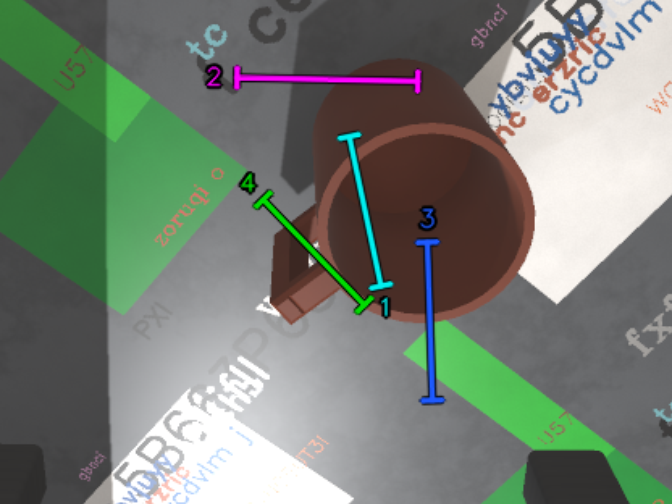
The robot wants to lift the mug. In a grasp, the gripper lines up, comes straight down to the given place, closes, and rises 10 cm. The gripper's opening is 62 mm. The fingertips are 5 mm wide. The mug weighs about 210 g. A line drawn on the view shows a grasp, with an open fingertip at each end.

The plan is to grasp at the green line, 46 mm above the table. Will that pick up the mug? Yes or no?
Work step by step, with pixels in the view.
Open fingertips: (263, 199) and (364, 304)
Way in: clear.
The fingers overlap it by 35 mm from their tips.
Width at the pads: 8 mm
Once gripped, the pads press on it head-on.
Weight: about 210 g
Center of mass: (393, 182), 43 mm horizontally from the middle of where it's gripped
The pads can hold that.
Answer: Yes
